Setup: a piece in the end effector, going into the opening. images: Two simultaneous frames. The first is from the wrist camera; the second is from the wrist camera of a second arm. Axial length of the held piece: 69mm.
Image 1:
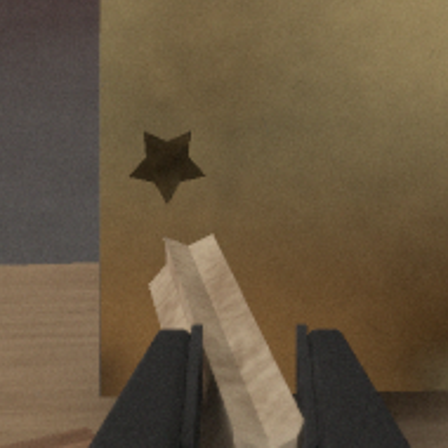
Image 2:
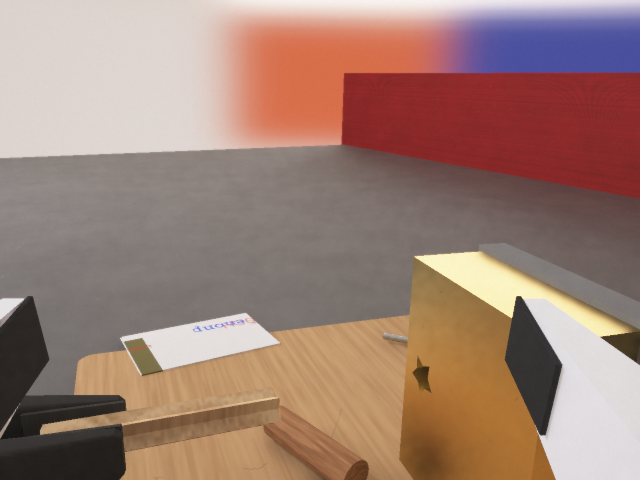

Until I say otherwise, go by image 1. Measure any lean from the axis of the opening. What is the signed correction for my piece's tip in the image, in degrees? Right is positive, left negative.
7°
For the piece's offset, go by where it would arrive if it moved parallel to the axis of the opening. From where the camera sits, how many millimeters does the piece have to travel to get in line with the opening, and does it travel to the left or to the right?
4.1 mm, to the left
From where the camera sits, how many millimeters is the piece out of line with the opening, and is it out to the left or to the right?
4.1 mm, to the right
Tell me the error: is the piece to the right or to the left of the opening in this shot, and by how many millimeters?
To the right, 4.1 millimeters
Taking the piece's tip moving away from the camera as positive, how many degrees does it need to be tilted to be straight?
-3°
